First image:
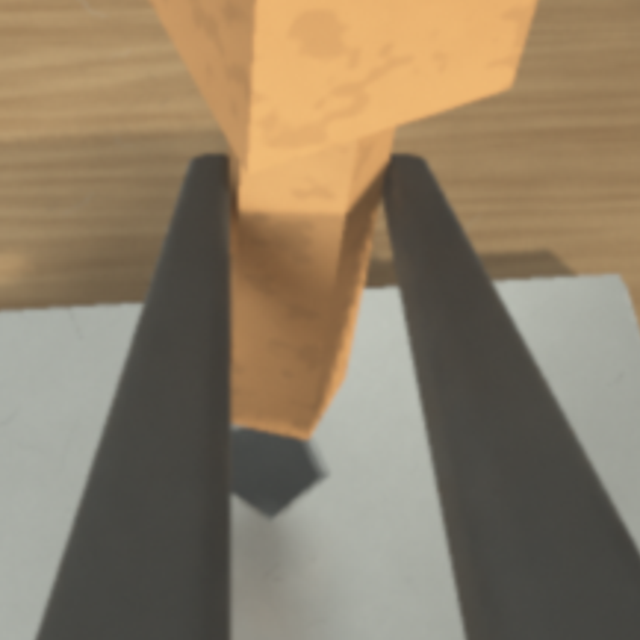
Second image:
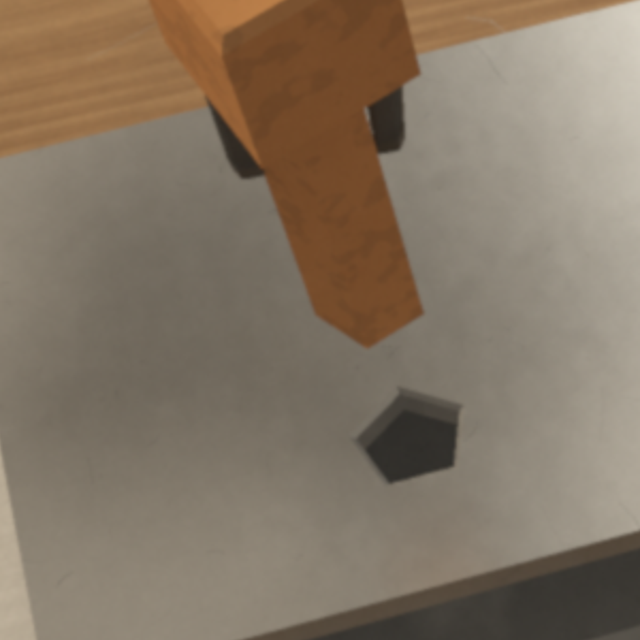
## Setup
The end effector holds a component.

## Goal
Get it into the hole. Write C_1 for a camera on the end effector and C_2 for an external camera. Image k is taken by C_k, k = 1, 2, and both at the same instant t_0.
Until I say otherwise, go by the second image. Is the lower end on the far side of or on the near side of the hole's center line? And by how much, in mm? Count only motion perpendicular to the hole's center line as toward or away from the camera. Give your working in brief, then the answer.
The second image: lower end at [370, 299], hole at [410, 436]
The first image: lower end at [279, 382], hole at [267, 458]
Let g be the gap along the axis, d the offset away from the second image's camera, and s the offset to the right in the second image
s ≈ 0.0 mm
In the second image it looks 14.8 mm out along the axis: 0.55 g + 0.83 d = 14.8
In the first image it looks 6.6 mm out along the axis: 0.34 g - 0.92 d - 0.19 s = 6.6
Solving: g = 24.2 mm, d = 1.8 mm
Answer: 1.8 mm to the far side
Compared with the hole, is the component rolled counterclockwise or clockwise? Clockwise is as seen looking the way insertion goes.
counterclockwise
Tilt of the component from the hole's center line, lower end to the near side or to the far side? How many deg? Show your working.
If it were straight, the component would be seen about 36° from end-on
It's seen about 31° from end-on
Its upper end leans 36 - 31 = 5° to the near side, so its lower end points to the far side
Answer: 5 degrees to the far side
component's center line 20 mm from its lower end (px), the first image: [293, 254]
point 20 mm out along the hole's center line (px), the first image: [275, 384]
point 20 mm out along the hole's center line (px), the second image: [381, 334]
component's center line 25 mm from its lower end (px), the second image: [328, 168]
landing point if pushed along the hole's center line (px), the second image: [407, 424]
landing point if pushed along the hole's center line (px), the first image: [269, 474]
